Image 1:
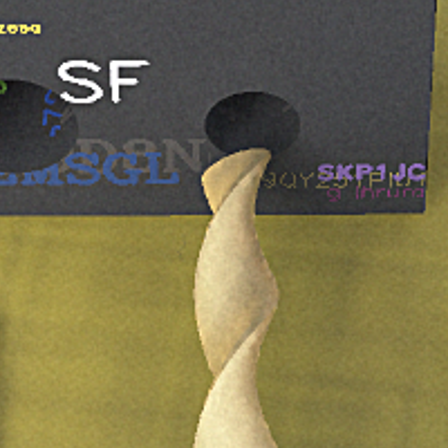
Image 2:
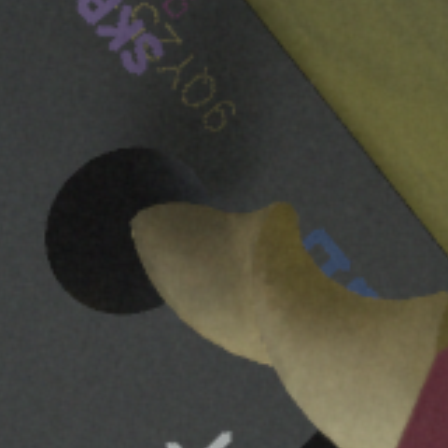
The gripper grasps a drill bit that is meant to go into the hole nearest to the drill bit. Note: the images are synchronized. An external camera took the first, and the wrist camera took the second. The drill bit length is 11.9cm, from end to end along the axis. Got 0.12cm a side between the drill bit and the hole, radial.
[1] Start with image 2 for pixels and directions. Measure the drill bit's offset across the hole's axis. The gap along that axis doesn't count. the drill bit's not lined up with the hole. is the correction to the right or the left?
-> to the left

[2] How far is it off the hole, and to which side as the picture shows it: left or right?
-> 4.4 mm to the right
